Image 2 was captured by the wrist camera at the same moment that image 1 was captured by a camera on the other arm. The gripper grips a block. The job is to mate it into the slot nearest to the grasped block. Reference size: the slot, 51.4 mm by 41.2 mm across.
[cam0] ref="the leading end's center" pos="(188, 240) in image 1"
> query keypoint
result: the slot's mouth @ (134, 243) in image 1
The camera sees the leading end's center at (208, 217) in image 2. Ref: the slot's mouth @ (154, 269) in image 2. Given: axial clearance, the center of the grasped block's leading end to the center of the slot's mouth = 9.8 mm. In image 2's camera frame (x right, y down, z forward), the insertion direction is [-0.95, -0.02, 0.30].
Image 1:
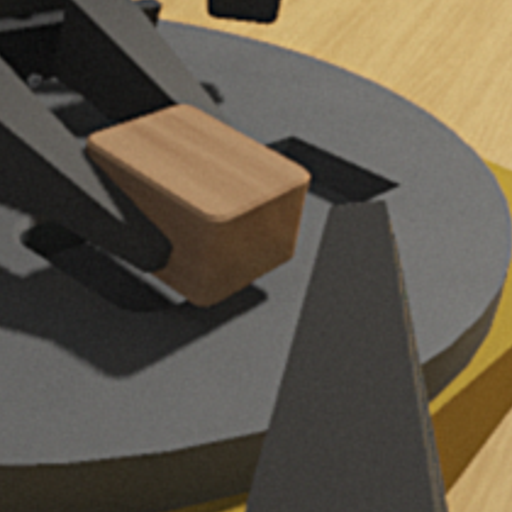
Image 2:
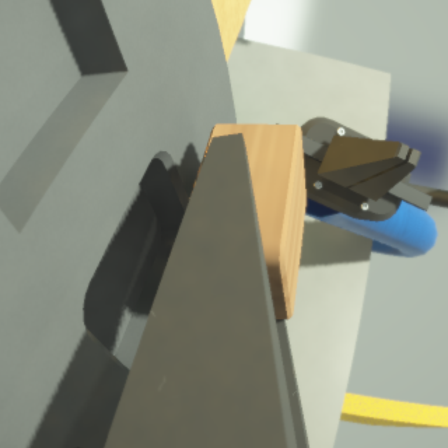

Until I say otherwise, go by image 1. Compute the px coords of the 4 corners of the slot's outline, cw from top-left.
(7, 228), (129, 187), (258, 258), (140, 315)
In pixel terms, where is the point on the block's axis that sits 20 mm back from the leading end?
(197, 172)
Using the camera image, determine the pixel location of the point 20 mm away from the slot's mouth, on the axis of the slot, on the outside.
(140, 176)
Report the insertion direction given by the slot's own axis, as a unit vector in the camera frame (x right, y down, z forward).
[-0.16, 0.92, 0.36]
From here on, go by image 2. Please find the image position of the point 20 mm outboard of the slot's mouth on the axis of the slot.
(224, 279)
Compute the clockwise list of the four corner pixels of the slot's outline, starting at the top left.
(163, 146), (201, 238), (148, 383), (79, 316)
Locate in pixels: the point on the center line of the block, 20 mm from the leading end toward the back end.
(279, 221)
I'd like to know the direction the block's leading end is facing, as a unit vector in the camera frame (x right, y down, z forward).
[-0.98, -0.01, 0.22]
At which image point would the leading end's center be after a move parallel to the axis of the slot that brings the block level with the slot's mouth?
(177, 214)
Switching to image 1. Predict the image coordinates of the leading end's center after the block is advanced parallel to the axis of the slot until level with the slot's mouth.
(184, 274)
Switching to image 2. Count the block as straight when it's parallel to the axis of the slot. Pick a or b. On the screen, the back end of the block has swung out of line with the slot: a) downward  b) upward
b
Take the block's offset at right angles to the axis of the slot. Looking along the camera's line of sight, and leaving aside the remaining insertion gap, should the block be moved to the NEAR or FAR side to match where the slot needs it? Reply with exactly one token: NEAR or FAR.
NEAR
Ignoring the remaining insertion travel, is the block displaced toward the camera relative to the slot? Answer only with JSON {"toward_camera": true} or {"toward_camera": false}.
{"toward_camera": false}
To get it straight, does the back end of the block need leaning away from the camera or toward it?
Toward the camera
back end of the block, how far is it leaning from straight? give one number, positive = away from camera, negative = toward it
+5°
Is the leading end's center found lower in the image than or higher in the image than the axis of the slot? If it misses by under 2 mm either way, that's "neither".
higher
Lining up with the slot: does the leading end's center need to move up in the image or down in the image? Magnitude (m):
down, 0.016 m
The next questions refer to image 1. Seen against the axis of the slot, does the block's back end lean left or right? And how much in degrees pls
right, 1°
